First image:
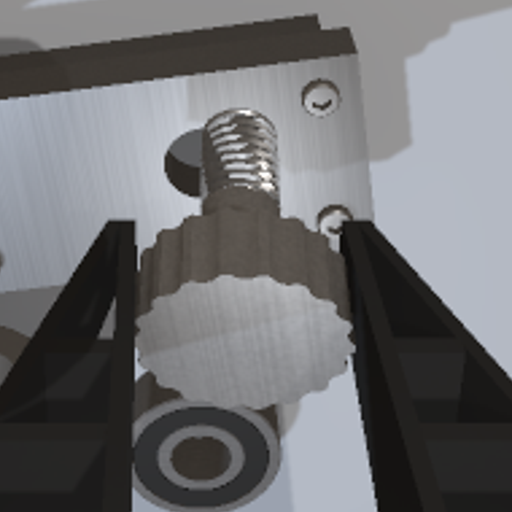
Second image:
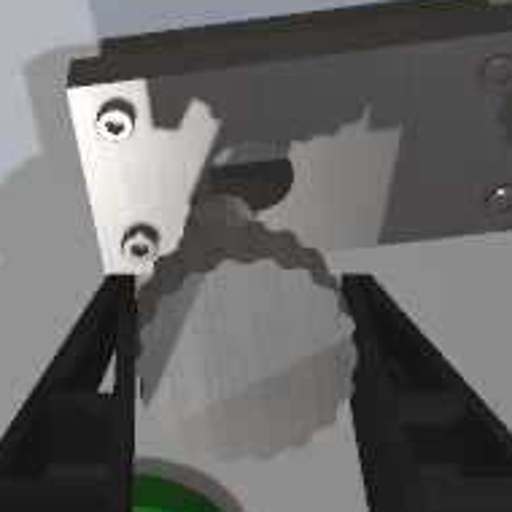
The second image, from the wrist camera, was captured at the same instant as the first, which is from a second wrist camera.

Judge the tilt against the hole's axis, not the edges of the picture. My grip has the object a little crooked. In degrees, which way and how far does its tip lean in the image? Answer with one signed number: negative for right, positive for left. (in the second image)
4°
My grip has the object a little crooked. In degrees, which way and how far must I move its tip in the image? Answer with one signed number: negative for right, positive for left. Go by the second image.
-4°
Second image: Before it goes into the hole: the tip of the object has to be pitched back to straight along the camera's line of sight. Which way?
Toward the lens
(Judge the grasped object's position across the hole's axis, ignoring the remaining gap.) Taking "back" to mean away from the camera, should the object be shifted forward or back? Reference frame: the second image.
forward
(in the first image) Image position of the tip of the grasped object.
[239, 133]
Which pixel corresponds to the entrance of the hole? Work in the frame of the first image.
[205, 164]
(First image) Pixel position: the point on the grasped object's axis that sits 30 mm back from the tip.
[242, 341]
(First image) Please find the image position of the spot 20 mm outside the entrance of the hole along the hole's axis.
[212, 267]
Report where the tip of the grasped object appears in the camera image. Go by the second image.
[219, 227]
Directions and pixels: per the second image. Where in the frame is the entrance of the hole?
[251, 177]
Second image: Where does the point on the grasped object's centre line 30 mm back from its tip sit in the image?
[247, 359]
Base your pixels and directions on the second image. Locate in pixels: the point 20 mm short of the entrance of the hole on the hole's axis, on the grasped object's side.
[264, 283]
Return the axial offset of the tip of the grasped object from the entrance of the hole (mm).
2 mm
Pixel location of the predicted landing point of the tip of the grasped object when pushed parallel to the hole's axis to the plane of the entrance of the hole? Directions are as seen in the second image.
[218, 216]
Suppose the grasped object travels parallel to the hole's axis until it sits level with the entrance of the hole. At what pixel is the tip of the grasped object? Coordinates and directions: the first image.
[238, 123]
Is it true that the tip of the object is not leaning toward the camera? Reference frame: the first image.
No
